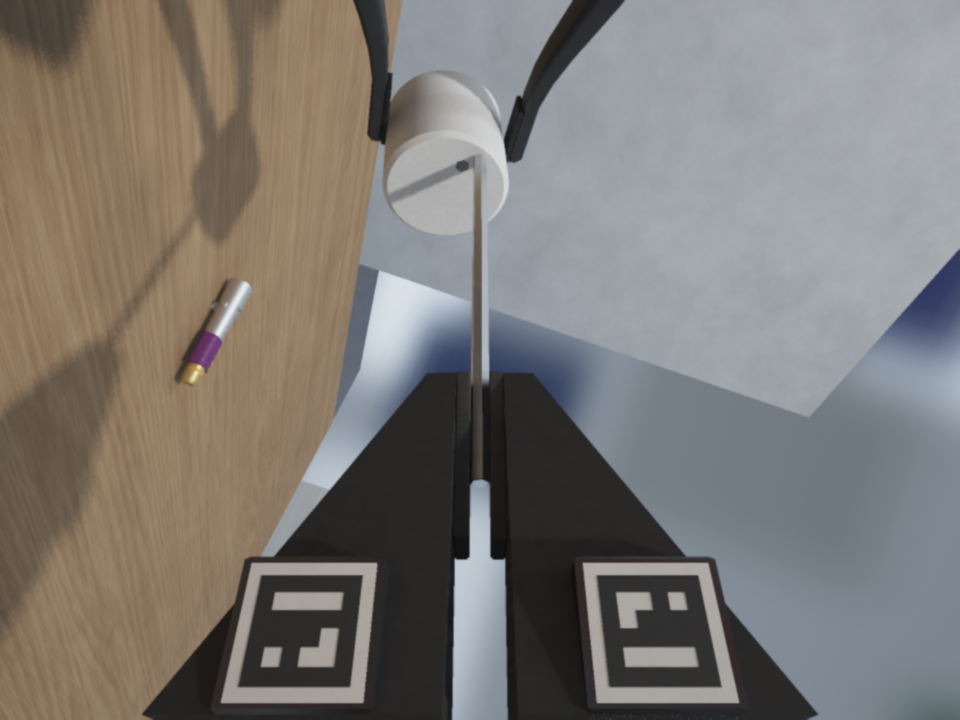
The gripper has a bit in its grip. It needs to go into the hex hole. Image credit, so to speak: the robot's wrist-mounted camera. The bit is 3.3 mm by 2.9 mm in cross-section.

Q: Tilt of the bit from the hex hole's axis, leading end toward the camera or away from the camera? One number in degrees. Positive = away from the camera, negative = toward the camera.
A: 0
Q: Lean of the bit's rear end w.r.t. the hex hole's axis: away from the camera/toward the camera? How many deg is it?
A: 0 deg
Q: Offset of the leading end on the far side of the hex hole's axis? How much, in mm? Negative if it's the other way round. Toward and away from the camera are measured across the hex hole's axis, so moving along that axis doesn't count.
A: -1.7
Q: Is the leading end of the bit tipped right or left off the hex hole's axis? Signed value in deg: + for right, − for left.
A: 3
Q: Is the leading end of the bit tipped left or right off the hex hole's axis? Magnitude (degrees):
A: 3 deg right
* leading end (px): (479, 159)
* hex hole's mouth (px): (462, 166)
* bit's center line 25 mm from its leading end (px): (479, 229)
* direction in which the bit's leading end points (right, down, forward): [0.00, -0.79, 0.61]
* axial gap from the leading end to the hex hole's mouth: 0.2 mm
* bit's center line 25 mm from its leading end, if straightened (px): (486, 228)
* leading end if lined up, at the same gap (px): (462, 166)
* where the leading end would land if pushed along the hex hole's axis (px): (479, 158)
